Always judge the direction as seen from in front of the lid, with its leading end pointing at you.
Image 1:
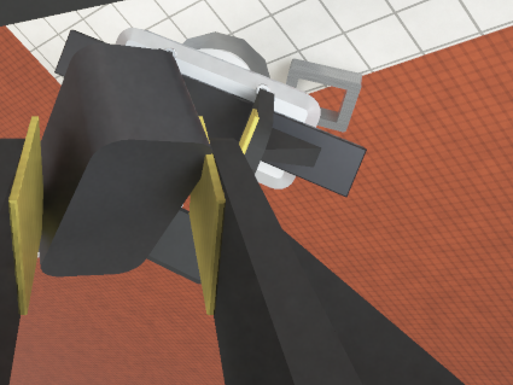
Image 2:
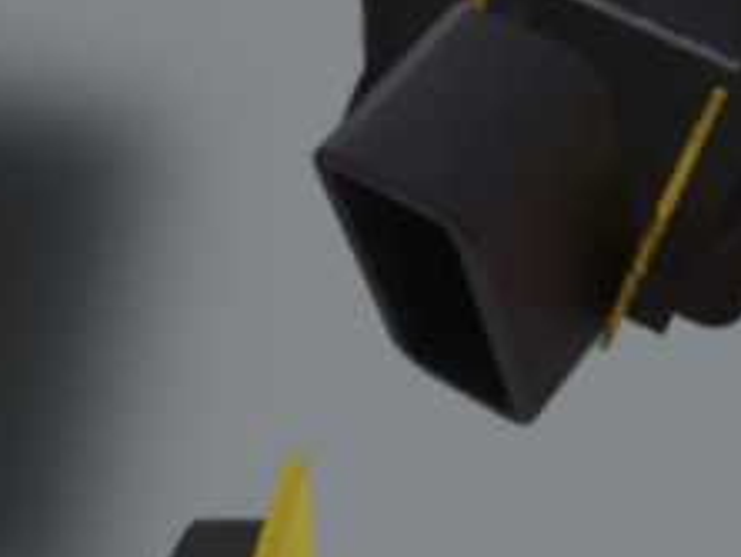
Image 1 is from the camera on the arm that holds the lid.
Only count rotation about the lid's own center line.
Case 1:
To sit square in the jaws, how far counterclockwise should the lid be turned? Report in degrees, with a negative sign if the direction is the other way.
-19
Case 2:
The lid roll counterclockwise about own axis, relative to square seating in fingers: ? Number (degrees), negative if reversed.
19
